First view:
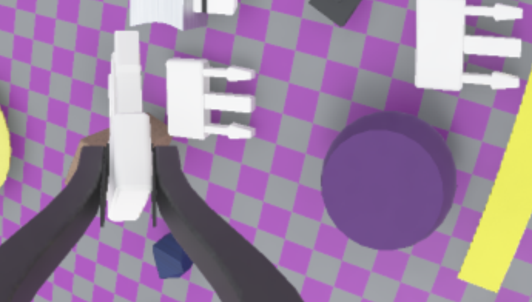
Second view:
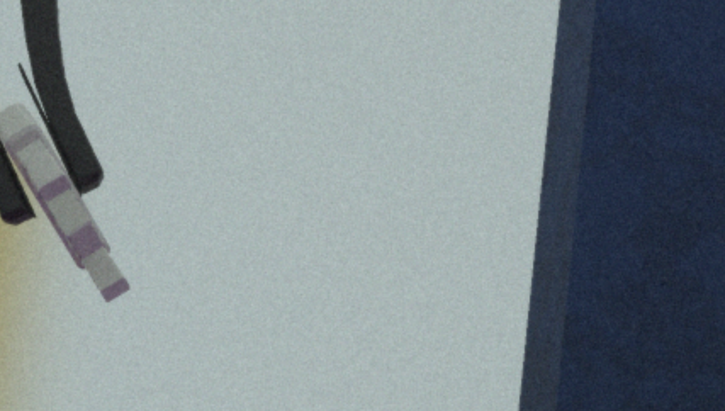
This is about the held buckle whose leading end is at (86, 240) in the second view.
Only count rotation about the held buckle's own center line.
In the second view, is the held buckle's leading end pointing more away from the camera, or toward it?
Toward
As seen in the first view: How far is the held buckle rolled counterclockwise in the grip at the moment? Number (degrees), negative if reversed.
-6
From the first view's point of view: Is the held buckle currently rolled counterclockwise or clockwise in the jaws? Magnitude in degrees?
6 degrees clockwise
